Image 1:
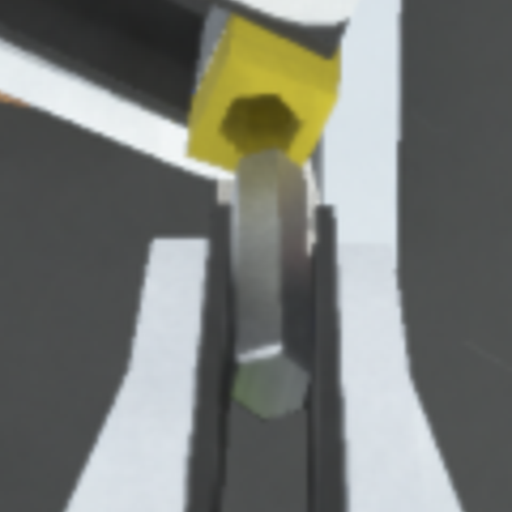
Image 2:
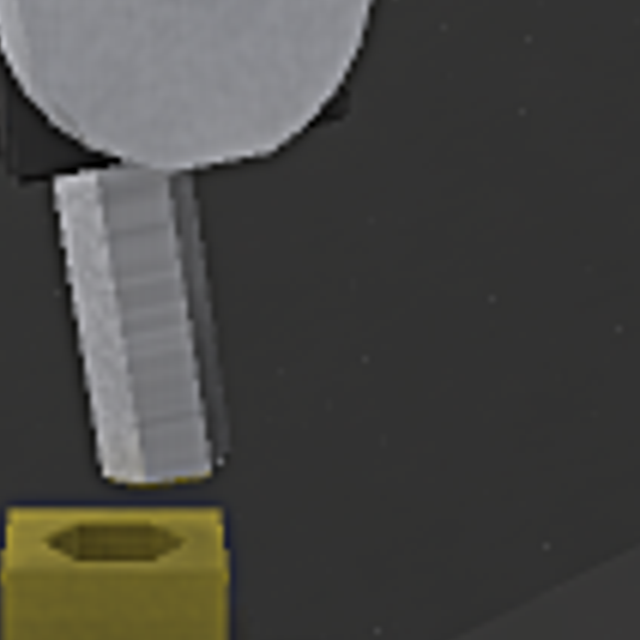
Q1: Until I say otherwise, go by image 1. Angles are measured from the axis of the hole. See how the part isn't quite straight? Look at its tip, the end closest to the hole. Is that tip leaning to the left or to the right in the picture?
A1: Left
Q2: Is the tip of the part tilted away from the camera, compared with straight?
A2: Yes
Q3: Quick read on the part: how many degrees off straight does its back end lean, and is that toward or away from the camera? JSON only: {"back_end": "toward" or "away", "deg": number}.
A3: {"back_end": "toward", "deg": 9}
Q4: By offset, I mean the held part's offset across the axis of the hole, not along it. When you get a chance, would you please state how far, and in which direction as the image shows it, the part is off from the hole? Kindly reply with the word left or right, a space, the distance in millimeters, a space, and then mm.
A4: right 1.1 mm
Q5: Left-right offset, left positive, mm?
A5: -1.1 mm
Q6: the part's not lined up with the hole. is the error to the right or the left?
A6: to the right
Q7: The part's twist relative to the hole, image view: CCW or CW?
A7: CCW
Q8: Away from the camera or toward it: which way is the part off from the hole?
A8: away
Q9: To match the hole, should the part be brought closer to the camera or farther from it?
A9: Closer
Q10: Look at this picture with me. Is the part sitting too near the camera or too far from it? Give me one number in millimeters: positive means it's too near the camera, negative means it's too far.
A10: -3.4 mm
